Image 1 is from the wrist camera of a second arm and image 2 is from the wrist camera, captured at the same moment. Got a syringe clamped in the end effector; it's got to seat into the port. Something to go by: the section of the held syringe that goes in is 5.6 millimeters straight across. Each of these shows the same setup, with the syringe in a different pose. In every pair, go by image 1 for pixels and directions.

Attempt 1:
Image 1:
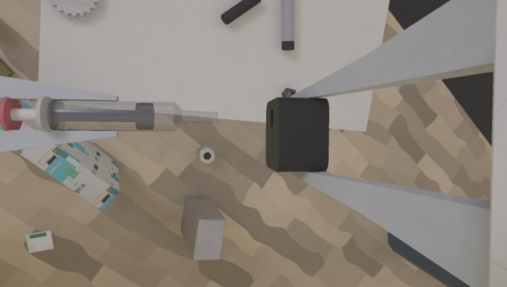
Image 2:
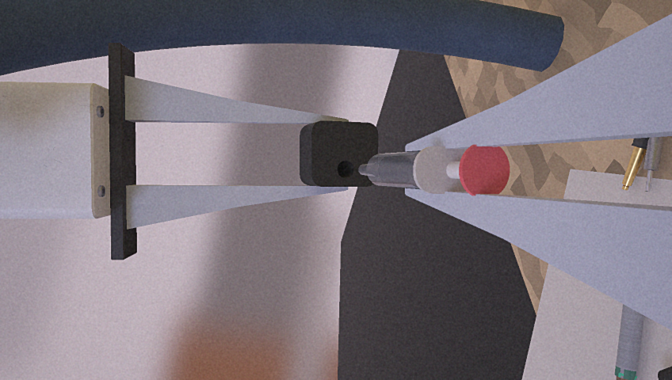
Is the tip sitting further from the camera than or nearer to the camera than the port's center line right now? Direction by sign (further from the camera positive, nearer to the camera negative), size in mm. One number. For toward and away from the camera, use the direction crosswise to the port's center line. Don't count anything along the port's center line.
-1.0
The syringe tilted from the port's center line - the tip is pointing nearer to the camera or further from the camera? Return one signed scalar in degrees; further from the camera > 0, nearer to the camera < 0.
0
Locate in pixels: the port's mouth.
(271, 118)

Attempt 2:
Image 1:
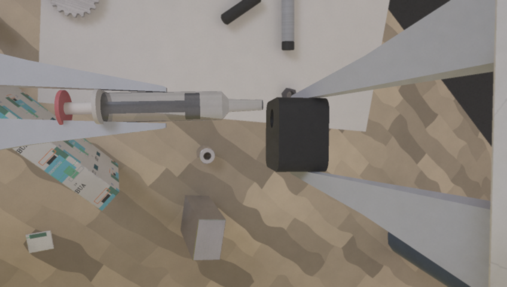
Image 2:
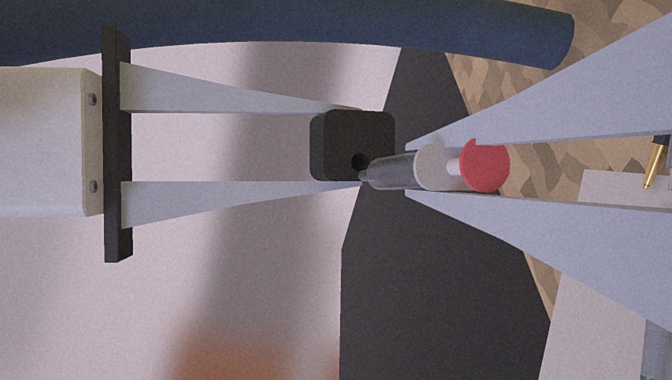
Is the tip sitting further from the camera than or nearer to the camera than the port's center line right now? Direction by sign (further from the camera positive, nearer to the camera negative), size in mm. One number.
0.0
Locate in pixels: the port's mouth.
(271, 118)
